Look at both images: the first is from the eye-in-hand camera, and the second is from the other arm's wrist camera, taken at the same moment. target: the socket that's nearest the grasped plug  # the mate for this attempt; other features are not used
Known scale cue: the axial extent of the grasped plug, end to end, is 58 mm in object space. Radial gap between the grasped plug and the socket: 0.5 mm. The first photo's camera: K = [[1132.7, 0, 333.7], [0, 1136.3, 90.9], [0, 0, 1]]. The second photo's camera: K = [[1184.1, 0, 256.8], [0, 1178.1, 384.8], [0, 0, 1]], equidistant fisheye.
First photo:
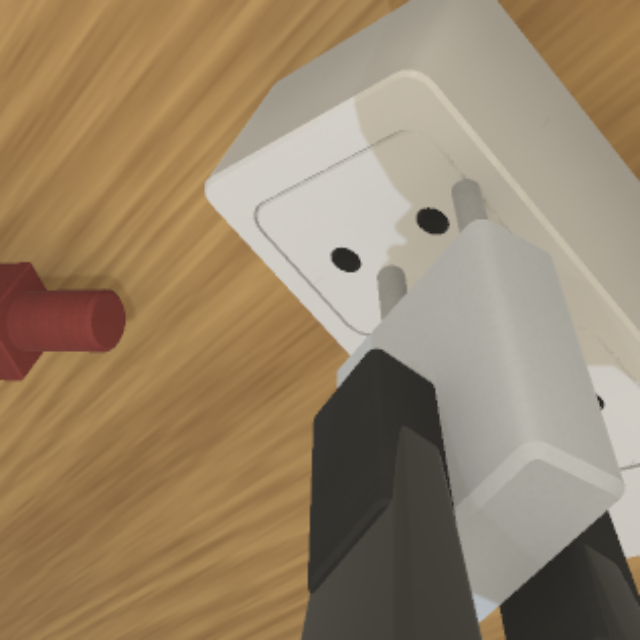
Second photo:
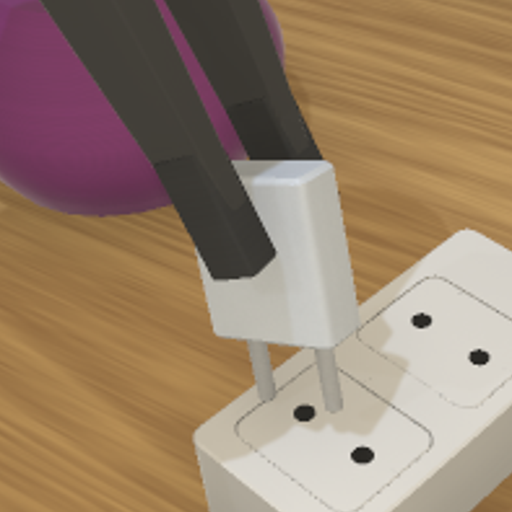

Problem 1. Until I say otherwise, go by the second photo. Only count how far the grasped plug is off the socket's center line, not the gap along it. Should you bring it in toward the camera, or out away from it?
In toward the camera

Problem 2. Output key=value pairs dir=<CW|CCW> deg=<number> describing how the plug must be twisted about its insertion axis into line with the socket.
dir=CW deg=14.5

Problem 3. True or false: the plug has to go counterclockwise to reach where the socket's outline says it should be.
False.

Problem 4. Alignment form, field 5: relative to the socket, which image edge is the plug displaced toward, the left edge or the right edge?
Left edge

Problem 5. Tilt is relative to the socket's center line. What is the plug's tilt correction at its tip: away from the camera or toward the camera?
The tip needs 22.0° away from the camera.

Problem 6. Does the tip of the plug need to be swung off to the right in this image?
No.

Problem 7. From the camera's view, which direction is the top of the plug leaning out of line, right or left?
Left

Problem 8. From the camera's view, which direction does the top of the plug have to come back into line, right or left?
Right
